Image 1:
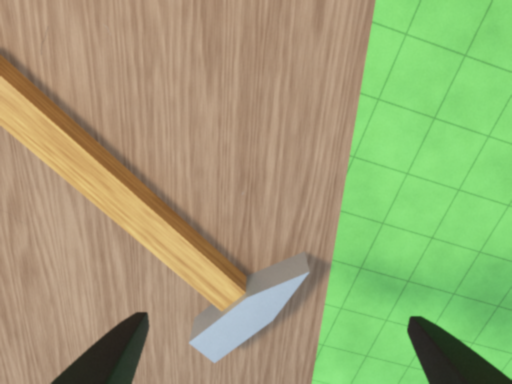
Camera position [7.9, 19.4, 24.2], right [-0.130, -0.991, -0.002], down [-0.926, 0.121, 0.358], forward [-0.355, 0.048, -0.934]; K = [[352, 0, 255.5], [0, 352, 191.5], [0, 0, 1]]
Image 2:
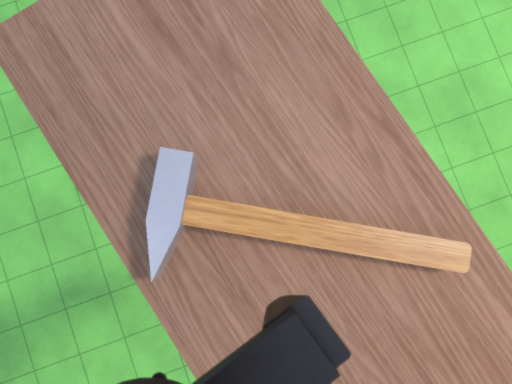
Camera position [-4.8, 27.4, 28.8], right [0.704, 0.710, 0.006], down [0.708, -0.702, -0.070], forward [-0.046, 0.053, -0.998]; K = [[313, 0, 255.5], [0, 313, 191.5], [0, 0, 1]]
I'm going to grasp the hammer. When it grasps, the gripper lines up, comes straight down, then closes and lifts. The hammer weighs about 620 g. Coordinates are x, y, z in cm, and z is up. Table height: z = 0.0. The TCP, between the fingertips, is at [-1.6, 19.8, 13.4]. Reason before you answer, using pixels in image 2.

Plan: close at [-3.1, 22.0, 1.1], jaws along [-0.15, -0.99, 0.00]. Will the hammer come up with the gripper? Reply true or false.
Open fingertips: [177, 306] and [269, 238]
Their height above the table: 1.1 cm
Way in: a finger hits the hammer at [274, 239].
Answer: false
